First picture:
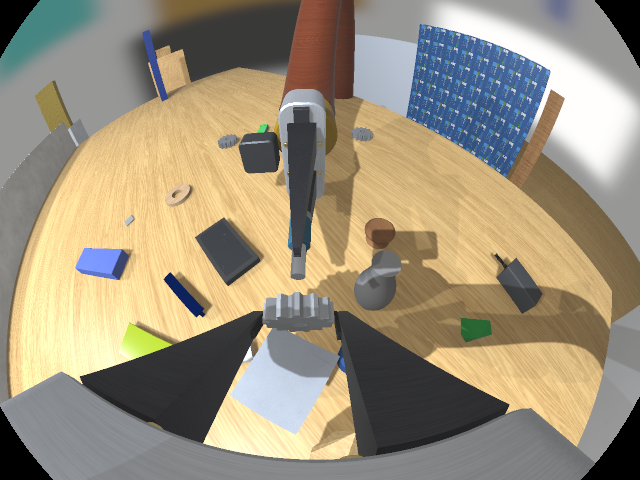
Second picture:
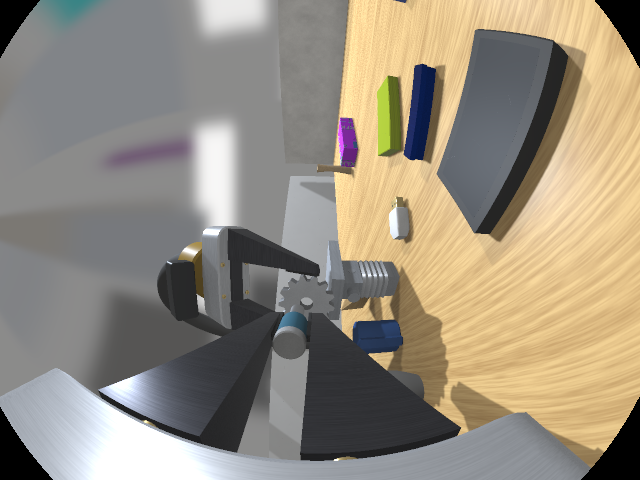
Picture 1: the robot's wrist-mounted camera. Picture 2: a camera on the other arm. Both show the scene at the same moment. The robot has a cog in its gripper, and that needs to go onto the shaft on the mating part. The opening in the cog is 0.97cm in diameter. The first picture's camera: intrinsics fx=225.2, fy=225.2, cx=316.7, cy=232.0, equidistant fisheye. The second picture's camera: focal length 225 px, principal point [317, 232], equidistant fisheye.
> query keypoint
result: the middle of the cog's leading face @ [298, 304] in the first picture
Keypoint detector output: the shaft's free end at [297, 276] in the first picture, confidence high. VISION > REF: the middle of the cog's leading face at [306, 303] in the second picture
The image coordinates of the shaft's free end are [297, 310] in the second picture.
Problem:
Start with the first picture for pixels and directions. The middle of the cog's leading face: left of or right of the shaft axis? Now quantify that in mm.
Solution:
0.8 mm right

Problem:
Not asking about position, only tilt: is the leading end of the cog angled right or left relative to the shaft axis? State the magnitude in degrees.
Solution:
2.1 degrees left

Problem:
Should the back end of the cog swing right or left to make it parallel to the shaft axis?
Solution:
Left

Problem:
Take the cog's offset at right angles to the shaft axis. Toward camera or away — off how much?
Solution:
4.9 mm away from the camera.

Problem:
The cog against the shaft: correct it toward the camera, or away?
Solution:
toward the camera
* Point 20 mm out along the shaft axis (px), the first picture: [296, 308]
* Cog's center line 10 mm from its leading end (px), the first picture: [298, 320]
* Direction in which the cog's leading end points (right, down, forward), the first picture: [-0.04, -0.80, 0.60]
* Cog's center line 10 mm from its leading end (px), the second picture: [307, 300]
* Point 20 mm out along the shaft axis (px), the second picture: [299, 301]
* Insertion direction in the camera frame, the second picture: [0.00, 0.00, -1.00]
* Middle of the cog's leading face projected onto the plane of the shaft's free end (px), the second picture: [305, 311]
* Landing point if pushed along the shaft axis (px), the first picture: [299, 280]
